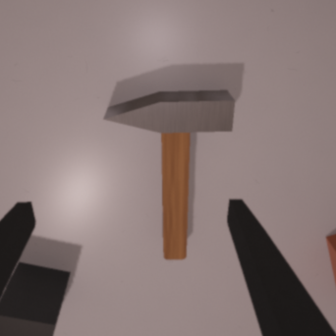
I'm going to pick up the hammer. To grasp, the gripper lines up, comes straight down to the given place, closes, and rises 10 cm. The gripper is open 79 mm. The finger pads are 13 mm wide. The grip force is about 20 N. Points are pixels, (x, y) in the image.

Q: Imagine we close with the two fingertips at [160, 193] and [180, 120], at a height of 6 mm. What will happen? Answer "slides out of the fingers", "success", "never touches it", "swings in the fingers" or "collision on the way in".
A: collision on the way in
